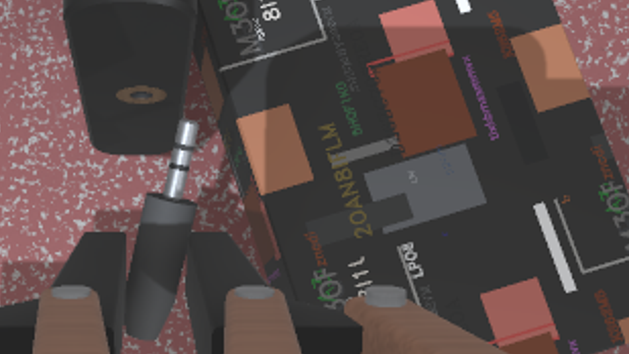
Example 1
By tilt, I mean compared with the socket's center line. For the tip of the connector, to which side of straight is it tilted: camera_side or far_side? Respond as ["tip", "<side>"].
["tip", "camera_side"]
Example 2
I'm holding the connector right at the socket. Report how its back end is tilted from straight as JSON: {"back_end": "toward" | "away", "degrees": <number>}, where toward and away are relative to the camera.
{"back_end": "away", "degrees": 20.2}
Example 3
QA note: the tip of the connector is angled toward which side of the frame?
Right
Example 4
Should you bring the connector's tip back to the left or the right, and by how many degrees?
The left, 12.9°
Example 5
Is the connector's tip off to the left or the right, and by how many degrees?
The right, 12.9°
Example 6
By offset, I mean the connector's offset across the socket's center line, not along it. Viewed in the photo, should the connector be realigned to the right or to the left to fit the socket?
Left
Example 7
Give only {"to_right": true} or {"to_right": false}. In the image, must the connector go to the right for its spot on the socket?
{"to_right": false}
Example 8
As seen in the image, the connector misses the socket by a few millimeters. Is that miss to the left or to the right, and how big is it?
To the right, 8.3 mm
